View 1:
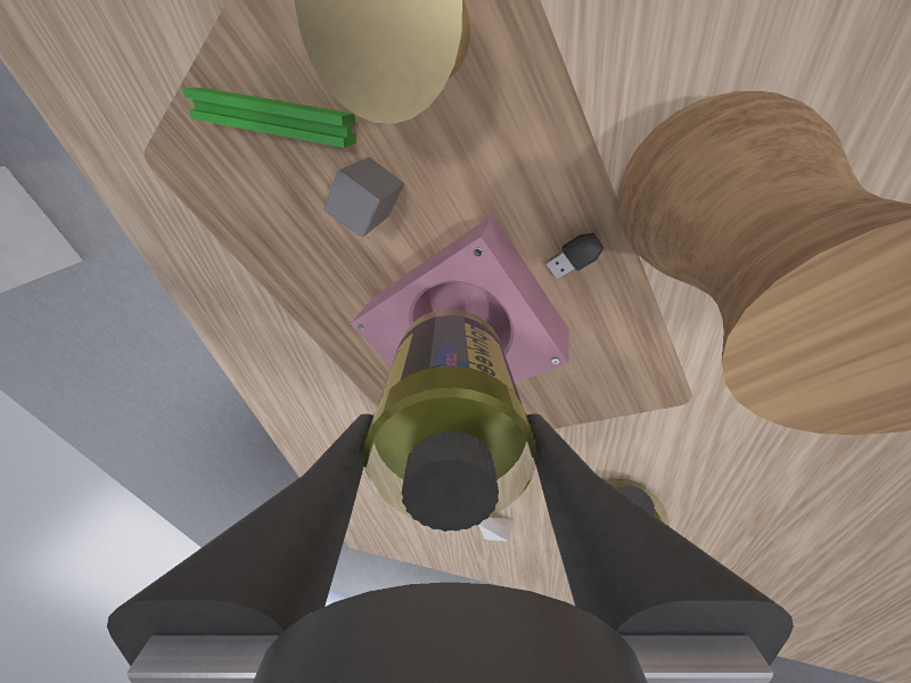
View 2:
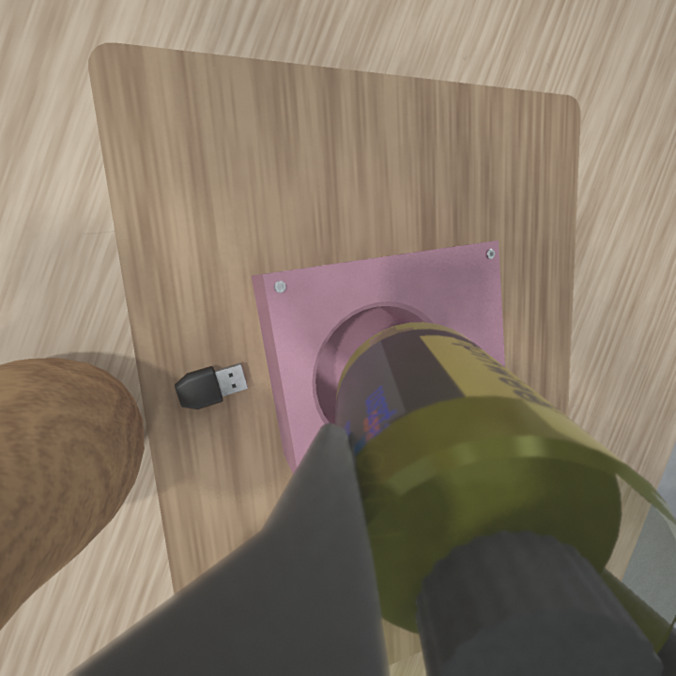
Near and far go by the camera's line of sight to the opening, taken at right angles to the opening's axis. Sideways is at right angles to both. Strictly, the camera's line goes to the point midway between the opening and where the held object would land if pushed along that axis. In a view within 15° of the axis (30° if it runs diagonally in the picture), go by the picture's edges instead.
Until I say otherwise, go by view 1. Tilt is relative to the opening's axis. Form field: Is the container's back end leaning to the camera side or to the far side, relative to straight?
The back end leans 19° to the camera side.

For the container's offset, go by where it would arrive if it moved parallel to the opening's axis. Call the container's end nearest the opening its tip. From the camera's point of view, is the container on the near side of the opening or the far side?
The near side.

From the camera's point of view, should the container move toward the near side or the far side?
Toward the far side.

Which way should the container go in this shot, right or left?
It should go left.

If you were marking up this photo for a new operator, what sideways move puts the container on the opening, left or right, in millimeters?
Left, 1.4 mm

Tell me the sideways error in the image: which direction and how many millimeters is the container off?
Right, 1.4 mm

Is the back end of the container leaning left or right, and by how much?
Right, 9°

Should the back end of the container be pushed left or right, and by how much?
Left, 9°
